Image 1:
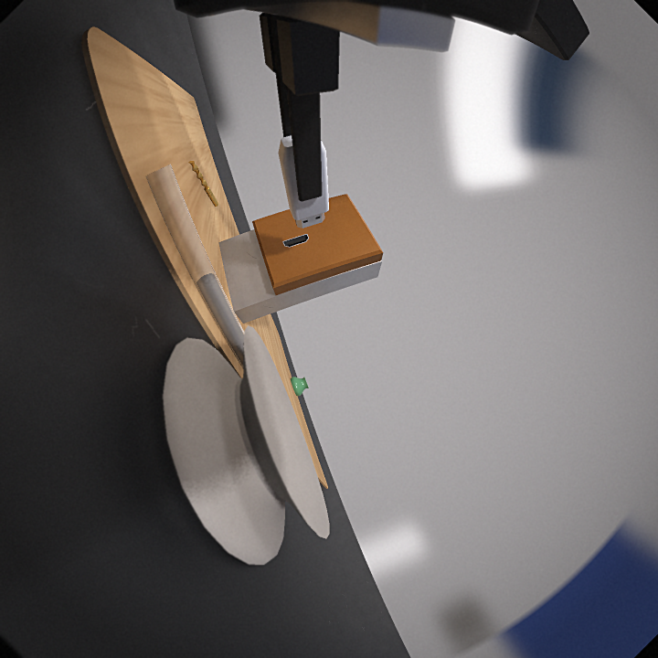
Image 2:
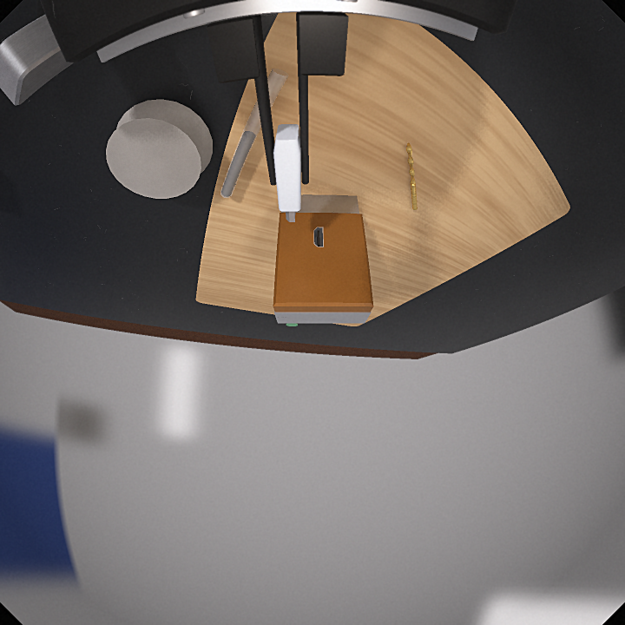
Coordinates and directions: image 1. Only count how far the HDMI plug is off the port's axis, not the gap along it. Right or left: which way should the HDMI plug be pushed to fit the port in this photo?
It should be pushed to the left.
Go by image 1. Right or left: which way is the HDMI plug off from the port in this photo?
It's off to the right.
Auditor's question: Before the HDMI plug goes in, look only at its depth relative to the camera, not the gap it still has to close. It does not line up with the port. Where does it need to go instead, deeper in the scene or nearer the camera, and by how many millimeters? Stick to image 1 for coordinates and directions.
Deeper in the scene, 13.4 mm
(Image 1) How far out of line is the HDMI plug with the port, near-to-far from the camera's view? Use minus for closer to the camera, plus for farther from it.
-13.4 mm
